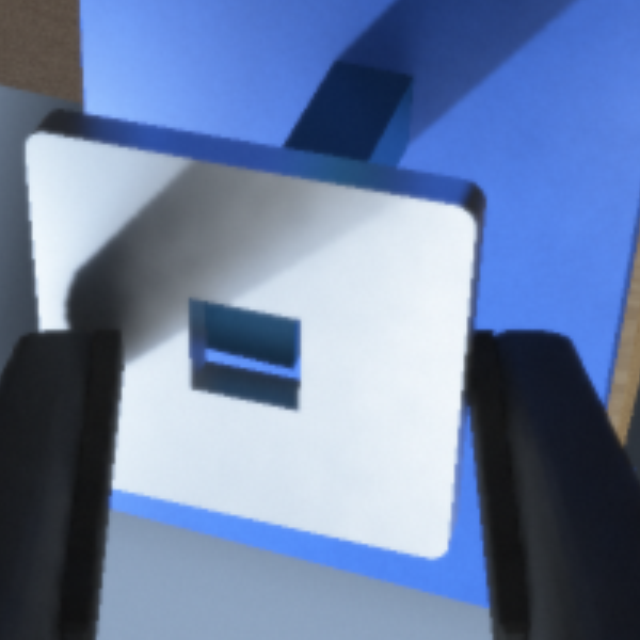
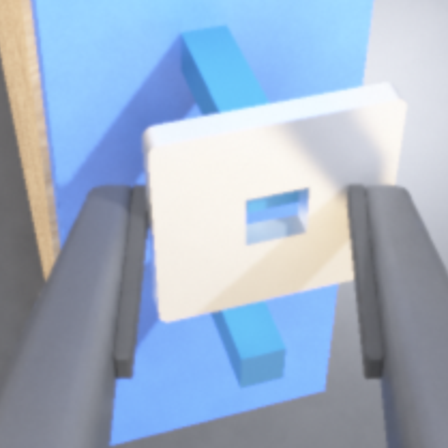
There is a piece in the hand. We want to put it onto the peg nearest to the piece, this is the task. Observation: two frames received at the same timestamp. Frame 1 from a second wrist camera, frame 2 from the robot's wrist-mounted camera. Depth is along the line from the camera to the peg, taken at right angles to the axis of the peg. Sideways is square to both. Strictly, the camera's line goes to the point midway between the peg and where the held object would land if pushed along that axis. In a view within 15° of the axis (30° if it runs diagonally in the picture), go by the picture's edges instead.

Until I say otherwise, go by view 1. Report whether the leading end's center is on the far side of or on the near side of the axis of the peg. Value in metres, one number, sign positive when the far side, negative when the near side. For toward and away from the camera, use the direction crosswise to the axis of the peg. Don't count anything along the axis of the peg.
-0.0012

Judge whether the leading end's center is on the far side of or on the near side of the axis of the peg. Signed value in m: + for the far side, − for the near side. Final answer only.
-0.0012

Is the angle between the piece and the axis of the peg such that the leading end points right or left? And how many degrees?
0.7° left

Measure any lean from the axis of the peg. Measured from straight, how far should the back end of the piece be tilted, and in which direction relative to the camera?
1.9°, away from the camera

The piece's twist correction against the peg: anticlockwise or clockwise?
The twist correction is clockwise.

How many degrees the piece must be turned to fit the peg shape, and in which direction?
1.5° clockwise

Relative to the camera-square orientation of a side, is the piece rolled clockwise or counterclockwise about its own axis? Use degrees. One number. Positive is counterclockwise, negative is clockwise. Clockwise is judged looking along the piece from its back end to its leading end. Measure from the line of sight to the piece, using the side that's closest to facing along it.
21.5
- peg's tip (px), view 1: (249, 322)
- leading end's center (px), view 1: (259, 326)
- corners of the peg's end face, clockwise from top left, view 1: (204, 274), (296, 295), (293, 369), (204, 348)
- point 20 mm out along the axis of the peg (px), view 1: (165, 472)
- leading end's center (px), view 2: (268, 197)
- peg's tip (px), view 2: (274, 187)
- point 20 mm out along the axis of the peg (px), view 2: (322, 281)
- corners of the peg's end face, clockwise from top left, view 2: (249, 172), (302, 161), (298, 202), (247, 213)
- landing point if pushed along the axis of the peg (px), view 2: (266, 193)
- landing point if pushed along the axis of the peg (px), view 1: (263, 319)

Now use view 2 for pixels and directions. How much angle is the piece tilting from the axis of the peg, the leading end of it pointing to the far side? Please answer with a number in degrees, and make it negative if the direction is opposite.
-0.9
